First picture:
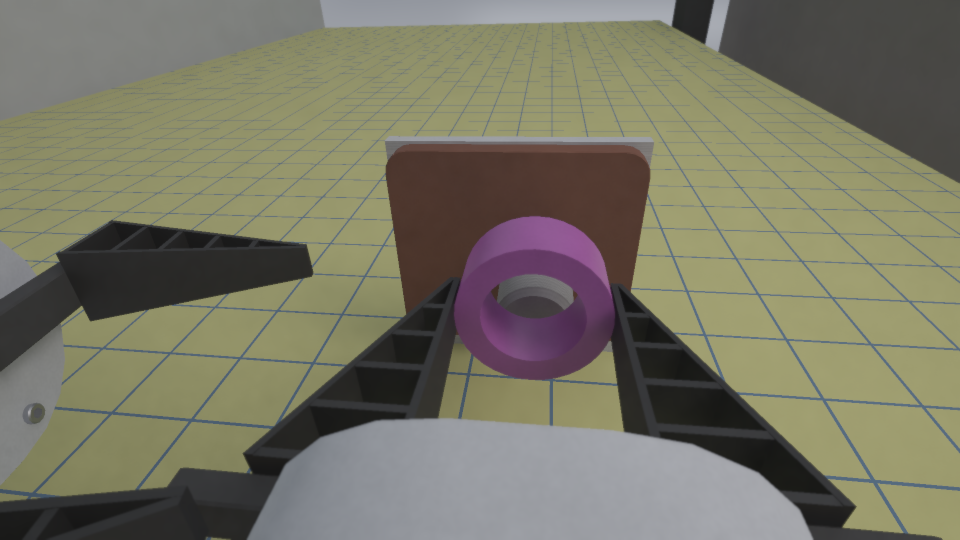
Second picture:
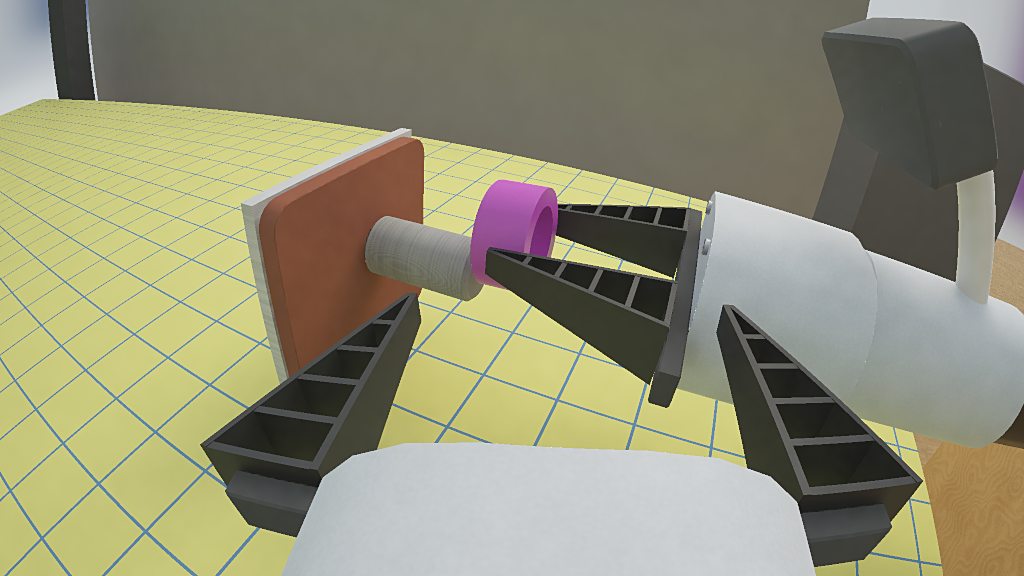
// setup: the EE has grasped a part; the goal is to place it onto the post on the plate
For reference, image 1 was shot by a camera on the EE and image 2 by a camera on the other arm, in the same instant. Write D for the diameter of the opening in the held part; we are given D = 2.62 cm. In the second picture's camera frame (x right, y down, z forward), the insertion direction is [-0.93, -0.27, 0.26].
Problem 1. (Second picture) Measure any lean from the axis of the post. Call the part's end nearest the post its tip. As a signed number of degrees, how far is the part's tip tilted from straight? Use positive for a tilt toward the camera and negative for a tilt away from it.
-2°

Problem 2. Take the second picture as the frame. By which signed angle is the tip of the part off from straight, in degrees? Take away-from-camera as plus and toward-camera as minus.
+2°

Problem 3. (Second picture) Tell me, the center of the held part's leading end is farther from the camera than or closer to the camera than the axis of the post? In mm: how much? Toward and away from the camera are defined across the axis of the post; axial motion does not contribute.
closer, 10.3 mm

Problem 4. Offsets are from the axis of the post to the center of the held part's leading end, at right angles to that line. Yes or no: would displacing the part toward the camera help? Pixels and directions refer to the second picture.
No

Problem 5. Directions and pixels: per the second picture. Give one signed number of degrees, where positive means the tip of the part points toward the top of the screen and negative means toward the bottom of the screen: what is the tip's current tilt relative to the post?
-3
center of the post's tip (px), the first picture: (534, 323)
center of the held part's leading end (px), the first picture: (534, 280)
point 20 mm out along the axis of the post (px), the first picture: (532, 369)
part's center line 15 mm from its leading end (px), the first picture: (533, 311)
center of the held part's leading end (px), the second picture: (493, 231)
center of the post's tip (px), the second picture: (479, 272)
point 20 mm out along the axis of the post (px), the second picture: (527, 285)
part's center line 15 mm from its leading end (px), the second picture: (531, 239)
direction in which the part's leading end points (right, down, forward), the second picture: [-0.93, -0.22, 0.29]
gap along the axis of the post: 4.6 mm
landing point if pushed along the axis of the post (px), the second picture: (481, 228)
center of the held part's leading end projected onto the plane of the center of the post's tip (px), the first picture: (534, 271)

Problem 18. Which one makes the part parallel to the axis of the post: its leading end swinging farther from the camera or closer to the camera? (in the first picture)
closer

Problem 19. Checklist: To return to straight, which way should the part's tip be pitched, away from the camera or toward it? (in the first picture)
The tip should be pitched 3° toward the camera.

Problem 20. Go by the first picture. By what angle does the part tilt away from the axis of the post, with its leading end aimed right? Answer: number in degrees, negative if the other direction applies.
0

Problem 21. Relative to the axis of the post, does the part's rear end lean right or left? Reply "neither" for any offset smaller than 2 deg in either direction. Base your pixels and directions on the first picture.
neither
